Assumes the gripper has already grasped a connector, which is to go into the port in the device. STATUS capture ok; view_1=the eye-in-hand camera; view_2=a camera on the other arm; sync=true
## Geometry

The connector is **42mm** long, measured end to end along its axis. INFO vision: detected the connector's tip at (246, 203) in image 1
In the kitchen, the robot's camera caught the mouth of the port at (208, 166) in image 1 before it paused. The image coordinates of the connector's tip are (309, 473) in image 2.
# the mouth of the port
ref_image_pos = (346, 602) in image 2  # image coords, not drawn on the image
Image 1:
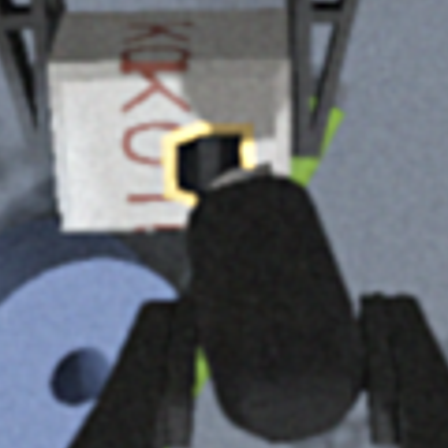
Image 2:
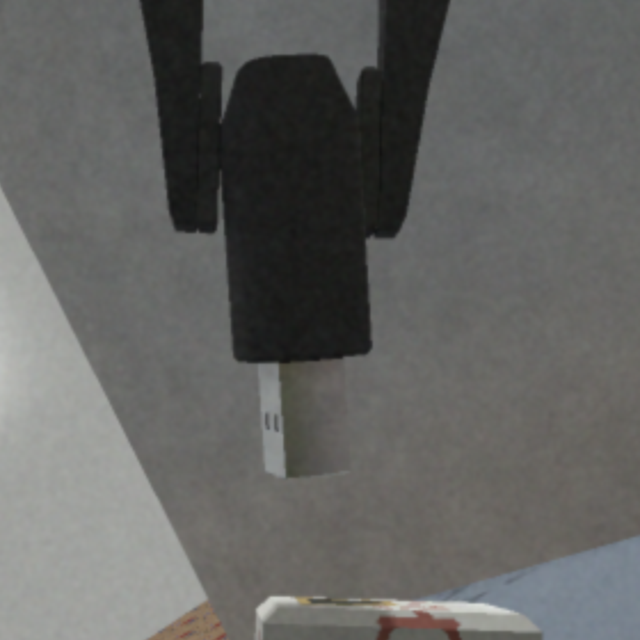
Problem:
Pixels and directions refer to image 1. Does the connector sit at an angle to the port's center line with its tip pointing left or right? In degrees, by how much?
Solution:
5° left
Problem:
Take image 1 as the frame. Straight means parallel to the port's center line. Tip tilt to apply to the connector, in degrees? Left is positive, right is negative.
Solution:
-5°
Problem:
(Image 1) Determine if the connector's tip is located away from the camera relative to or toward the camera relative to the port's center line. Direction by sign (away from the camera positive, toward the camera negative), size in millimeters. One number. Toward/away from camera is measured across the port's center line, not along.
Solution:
-2.9
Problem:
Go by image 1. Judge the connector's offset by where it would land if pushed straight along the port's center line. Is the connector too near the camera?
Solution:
Yes
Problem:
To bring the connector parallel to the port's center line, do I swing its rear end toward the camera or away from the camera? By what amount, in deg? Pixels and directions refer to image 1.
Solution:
10° away
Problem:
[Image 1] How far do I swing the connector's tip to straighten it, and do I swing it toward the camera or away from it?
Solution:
10°, toward the camera
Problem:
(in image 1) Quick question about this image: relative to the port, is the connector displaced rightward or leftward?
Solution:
It's displaced rightward.
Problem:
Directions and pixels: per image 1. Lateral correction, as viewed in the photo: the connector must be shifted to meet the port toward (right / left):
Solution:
Left
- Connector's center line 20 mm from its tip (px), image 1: (265, 278)
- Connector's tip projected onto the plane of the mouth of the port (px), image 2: (305, 602)
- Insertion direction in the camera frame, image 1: [-0.02, -0.41, 0.91]
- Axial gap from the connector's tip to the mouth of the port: 13.3 mm
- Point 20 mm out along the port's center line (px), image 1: (202, 259)
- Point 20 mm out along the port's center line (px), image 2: (350, 413)
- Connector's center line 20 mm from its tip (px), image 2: (296, 280)
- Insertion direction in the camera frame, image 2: [-0.03, 1.00, -0.08]
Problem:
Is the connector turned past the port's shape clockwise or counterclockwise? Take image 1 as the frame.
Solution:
counterclockwise
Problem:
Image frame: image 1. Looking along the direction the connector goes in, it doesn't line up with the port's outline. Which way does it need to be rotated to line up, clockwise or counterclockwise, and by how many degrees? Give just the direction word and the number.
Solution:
clockwise 13
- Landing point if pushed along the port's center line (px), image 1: (247, 145)
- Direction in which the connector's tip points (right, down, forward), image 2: [0.07, 0.99, 0.08]
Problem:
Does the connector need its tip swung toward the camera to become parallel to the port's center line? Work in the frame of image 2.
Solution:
Yes
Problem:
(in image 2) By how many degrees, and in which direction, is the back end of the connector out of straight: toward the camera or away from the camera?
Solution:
10°, toward the camera
